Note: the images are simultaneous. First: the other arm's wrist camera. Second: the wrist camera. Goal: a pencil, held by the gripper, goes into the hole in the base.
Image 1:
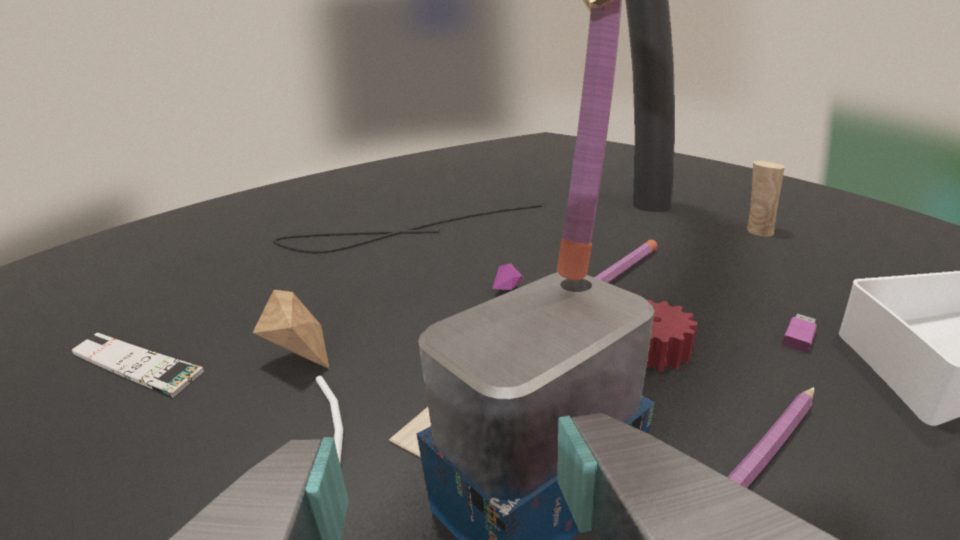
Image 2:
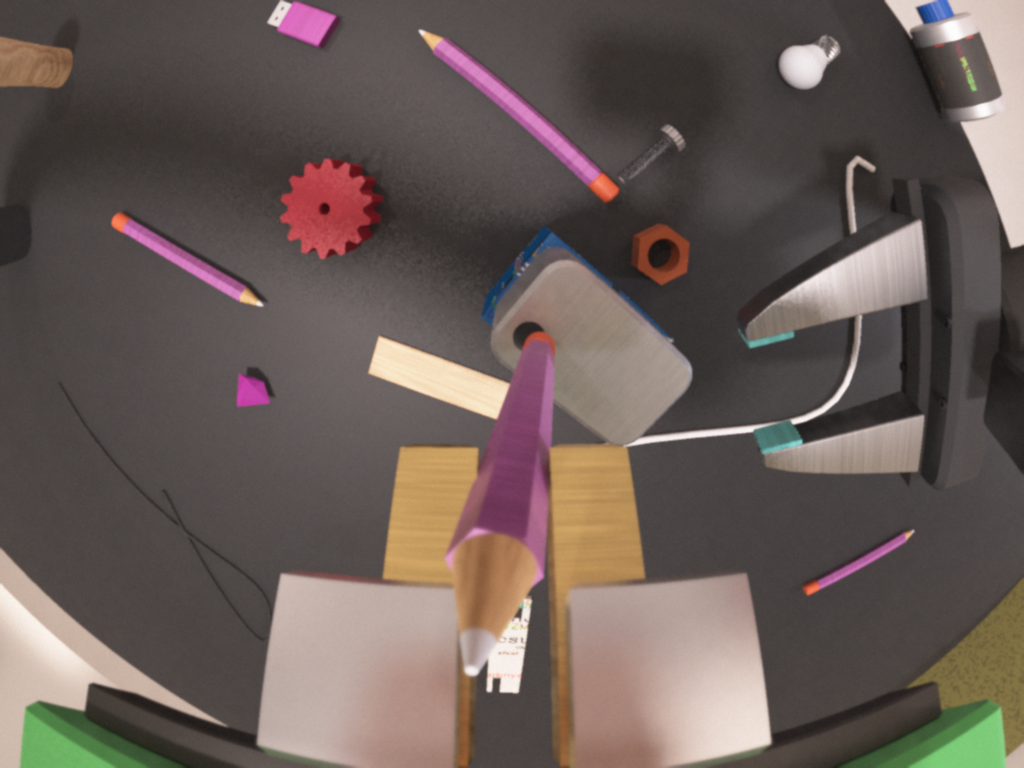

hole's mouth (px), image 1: (576, 284)
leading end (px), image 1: (571, 275)
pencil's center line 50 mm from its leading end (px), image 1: (593, 123)
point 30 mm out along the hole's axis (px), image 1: (578, 199)
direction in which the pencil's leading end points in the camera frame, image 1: [-0.09, 0.93, 0.34]
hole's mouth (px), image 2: (529, 337)
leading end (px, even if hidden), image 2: (539, 346)
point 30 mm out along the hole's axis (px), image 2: (532, 369)
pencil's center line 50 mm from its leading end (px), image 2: (531, 389)
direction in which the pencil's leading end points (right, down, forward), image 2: [0.10, -0.27, 0.96]
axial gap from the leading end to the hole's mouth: 4.9 mm
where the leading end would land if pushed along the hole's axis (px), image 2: (539, 341)
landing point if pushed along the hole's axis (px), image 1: (570, 288)

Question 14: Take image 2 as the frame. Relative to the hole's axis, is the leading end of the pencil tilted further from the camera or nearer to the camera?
further

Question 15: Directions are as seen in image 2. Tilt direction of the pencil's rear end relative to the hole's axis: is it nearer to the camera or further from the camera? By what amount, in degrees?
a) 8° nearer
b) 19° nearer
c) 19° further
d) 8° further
a

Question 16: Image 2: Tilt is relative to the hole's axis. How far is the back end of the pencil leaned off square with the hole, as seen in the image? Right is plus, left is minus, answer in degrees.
-4°

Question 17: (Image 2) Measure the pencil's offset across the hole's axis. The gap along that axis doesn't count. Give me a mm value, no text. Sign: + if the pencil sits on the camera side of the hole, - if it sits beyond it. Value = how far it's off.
-2.1

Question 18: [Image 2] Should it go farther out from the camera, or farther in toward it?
Farther in toward the camera, 2.1 mm.

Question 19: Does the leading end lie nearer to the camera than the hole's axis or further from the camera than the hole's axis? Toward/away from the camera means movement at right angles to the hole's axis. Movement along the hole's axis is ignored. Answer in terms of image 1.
nearer

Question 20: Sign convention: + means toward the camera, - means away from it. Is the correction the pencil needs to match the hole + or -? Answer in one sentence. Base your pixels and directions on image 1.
The correction is -.
